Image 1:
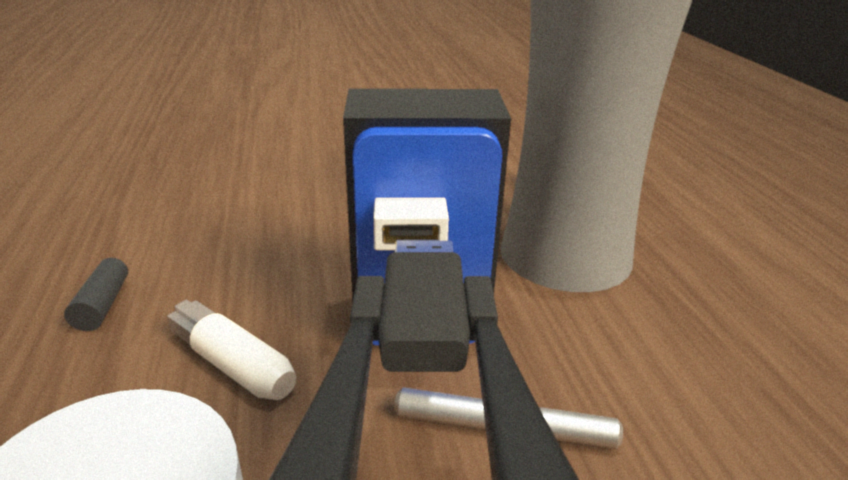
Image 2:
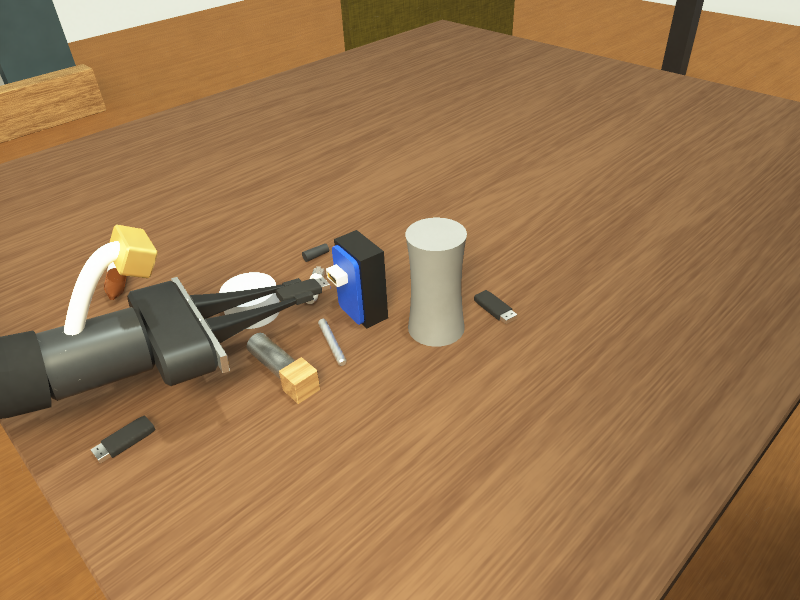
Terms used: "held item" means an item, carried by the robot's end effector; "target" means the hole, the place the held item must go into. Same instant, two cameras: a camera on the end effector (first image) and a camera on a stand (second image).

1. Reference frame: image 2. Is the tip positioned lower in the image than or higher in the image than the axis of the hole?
lower
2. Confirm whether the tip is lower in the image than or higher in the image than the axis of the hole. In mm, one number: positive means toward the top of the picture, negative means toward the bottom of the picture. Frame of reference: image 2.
-2.2
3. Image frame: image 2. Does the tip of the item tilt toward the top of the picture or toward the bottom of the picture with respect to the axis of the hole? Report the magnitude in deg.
6° down
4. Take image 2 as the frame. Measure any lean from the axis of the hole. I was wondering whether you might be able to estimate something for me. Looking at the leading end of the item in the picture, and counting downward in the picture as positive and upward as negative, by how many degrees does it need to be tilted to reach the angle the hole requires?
-6°
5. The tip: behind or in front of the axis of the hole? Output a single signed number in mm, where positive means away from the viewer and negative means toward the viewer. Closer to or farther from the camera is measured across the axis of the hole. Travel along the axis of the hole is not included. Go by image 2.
-2.6
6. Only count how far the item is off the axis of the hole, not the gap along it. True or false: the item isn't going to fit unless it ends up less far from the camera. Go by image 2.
False
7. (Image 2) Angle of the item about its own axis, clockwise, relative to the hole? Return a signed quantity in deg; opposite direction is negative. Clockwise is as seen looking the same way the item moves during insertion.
-1
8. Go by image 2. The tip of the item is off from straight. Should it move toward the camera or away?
toward
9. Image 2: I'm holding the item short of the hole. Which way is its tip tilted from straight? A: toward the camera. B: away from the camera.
B
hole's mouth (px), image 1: x=411, y=234
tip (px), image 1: x=424, y=249
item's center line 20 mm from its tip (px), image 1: x=424, y=285
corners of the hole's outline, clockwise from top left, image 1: x=383, y=225, x=439, y=225, x=438, y=242, x=383, y=243
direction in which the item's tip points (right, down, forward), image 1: [0.00, -0.43, 0.90]
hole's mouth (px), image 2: x=331, y=278
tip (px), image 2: x=326, y=282
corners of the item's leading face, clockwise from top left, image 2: x=322, y=276, x=330, y=284, x=330, y=289, x=323, y=281
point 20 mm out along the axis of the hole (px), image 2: x=314, y=285
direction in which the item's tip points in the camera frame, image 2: [0.84, -0.28, 0.46]
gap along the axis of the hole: 7.8 mm
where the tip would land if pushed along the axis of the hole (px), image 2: x=333, y=279
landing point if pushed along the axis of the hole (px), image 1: x=422, y=234
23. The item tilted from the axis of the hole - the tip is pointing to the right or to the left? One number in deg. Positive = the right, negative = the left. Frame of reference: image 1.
2
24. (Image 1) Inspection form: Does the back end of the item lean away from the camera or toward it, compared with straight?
The back end leans 6° toward the camera.
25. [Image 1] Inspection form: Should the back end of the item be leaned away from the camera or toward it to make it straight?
The back end should be leaned 6° away from the camera.
